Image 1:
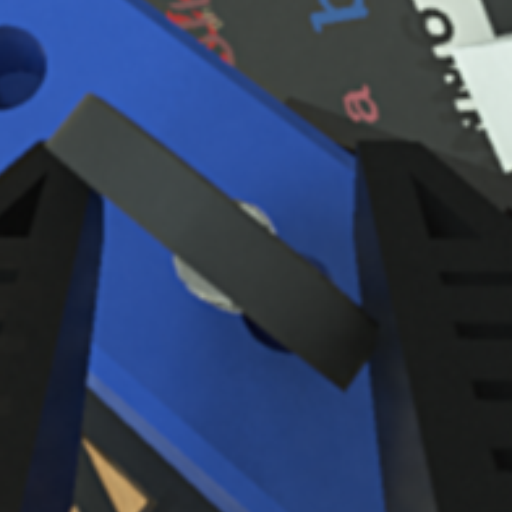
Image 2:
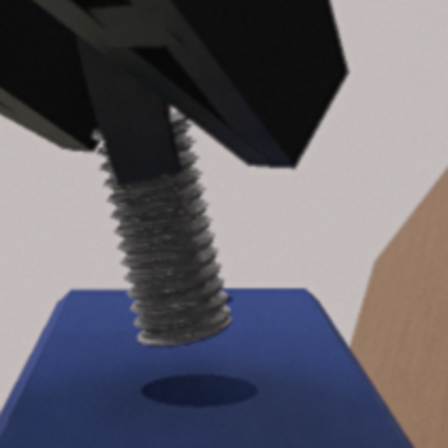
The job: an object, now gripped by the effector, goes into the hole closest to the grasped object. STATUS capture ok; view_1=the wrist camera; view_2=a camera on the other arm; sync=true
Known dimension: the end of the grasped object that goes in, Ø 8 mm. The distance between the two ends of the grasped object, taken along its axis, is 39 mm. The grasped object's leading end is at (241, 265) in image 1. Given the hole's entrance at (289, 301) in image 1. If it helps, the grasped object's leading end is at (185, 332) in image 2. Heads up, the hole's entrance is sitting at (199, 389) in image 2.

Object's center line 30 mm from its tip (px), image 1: (207, 232)
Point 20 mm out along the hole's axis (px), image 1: (299, 237)
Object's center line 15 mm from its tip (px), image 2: (147, 150)
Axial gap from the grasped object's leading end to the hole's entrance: 3.5 mm
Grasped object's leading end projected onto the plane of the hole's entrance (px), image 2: (186, 373)
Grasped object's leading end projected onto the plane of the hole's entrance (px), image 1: (240, 275)

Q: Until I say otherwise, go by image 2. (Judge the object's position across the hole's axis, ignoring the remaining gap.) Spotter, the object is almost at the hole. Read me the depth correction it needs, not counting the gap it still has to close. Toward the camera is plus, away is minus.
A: +4.8 mm

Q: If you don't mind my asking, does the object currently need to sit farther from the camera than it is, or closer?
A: closer

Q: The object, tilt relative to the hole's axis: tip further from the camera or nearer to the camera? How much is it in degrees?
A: Further, 3°

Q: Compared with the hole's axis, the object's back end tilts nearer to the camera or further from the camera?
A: Nearer

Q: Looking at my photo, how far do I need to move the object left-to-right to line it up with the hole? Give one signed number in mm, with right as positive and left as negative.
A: +1.1 mm

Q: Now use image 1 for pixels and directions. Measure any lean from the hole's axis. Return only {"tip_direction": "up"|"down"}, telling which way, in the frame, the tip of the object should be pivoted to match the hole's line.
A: {"tip_direction": "down"}

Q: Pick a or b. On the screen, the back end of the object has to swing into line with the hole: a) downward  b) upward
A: b

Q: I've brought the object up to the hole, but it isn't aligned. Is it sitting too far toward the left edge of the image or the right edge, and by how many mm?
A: The left edge, 4.3 mm

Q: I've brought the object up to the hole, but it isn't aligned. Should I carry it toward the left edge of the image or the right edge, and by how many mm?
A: The right edge, 4.3 mm

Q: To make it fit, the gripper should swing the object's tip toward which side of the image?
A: Left

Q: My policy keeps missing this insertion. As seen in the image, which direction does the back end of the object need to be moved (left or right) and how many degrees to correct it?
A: Right, 5 degrees
